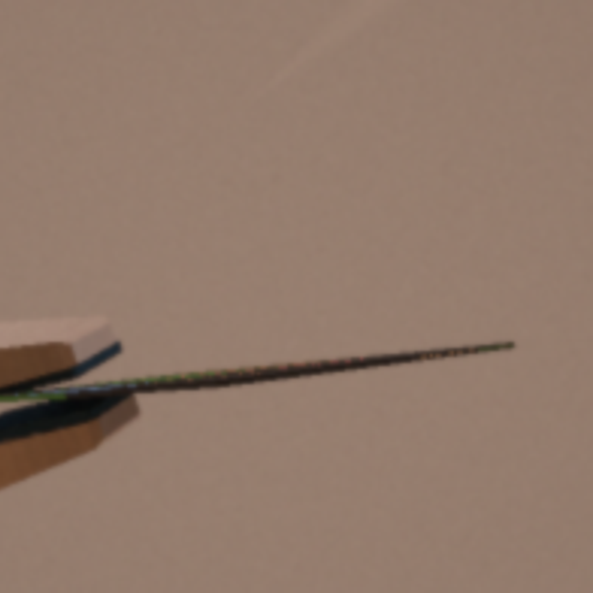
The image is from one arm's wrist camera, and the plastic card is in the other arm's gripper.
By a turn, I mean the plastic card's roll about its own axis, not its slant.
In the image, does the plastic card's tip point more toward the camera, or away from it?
Toward

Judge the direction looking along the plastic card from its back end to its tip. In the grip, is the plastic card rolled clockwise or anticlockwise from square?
Anticlockwise
